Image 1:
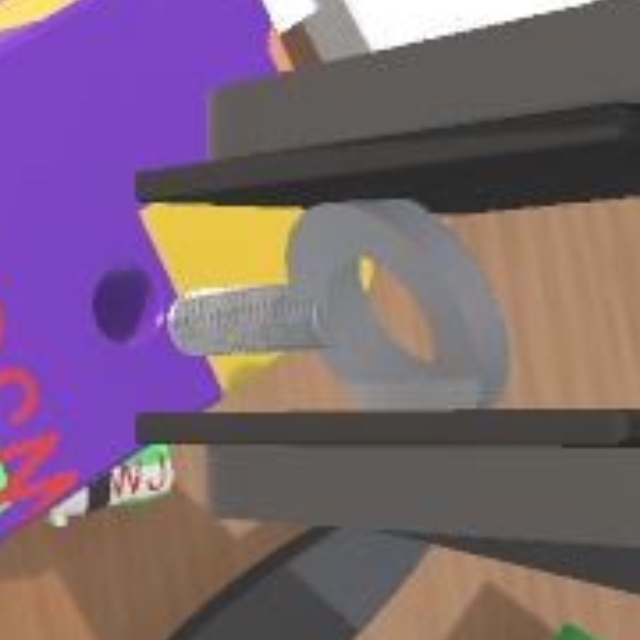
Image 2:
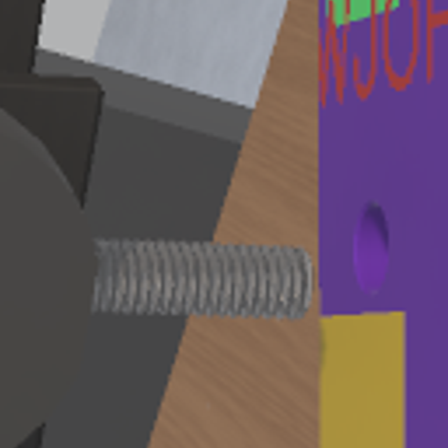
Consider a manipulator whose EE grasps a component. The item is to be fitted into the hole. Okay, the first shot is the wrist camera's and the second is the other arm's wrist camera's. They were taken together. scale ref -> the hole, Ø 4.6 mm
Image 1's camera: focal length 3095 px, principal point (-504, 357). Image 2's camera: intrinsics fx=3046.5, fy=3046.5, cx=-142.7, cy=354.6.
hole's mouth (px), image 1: (127, 306)
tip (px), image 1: (195, 322)
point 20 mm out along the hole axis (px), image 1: (338, 285)
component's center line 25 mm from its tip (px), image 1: (469, 306)
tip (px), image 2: (301, 283)
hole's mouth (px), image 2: (370, 248)
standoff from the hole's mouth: 0.0030 m
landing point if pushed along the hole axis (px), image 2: (355, 283)
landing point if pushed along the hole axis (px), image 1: (165, 325)
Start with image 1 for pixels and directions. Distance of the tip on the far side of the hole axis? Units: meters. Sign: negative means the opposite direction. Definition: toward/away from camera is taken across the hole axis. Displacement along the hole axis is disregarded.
0.0025
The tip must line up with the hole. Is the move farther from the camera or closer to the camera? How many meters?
closer, 0.0025 m
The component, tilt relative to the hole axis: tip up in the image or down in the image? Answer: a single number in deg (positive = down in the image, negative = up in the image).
-1
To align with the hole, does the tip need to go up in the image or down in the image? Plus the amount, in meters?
up, 0.0013 m
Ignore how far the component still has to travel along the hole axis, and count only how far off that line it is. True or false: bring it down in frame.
False
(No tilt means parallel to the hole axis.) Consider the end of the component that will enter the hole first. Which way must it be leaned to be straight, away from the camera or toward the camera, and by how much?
Toward the camera, 2°
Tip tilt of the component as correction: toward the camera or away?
As correction, the tip should be tilted 2° toward the camera.
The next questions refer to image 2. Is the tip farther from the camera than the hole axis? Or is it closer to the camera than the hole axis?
farther
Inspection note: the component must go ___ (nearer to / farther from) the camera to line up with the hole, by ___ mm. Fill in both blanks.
Nearer to, 2.2 mm
